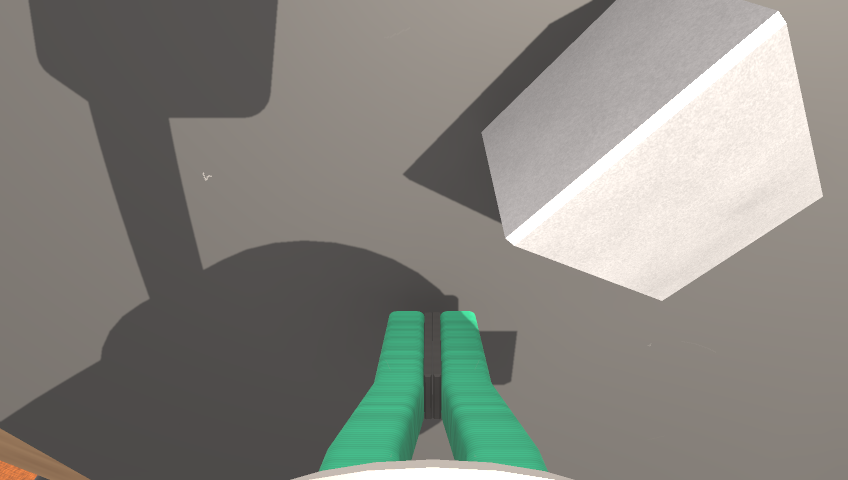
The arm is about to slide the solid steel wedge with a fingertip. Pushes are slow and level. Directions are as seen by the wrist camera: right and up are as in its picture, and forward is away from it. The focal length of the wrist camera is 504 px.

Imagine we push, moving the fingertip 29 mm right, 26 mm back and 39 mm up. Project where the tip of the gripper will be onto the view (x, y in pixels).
(569, 172)

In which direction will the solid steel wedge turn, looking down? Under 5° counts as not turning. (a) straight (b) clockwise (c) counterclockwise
b
